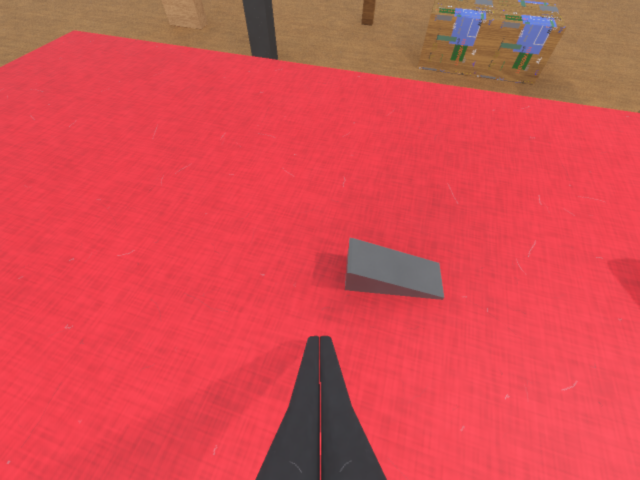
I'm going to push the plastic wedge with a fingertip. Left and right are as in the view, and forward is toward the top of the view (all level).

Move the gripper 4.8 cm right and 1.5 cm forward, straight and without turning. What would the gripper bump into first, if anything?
Nothing
